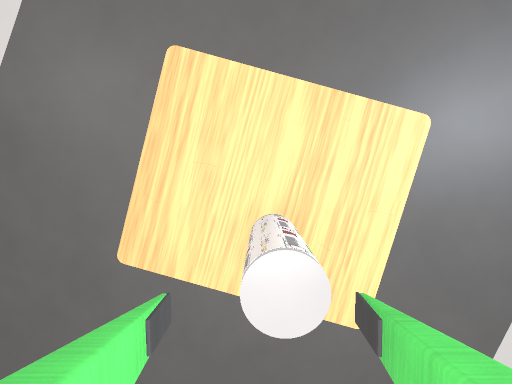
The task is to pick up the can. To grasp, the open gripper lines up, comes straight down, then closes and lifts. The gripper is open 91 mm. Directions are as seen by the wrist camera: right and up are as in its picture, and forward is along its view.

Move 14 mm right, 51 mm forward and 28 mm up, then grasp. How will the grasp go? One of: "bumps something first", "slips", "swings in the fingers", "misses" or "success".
slips

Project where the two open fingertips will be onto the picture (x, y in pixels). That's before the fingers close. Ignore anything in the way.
(216, 233) and (343, 232)
